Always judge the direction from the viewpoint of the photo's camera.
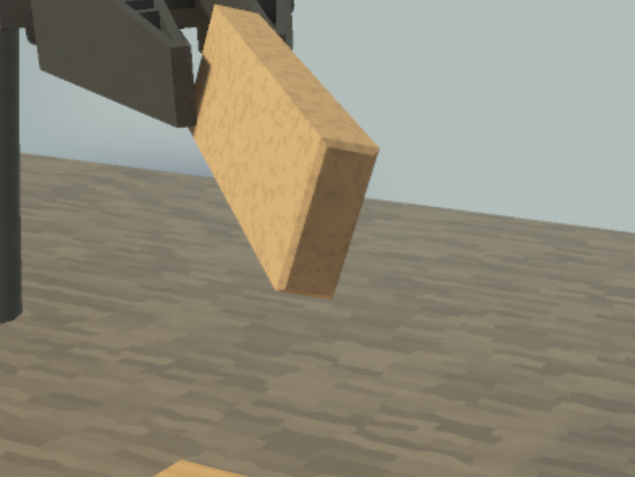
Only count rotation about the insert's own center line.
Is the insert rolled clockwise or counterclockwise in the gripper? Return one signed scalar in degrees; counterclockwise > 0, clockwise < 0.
-19
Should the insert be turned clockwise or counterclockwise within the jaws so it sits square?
Counterclockwise
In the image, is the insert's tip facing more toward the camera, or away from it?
Toward
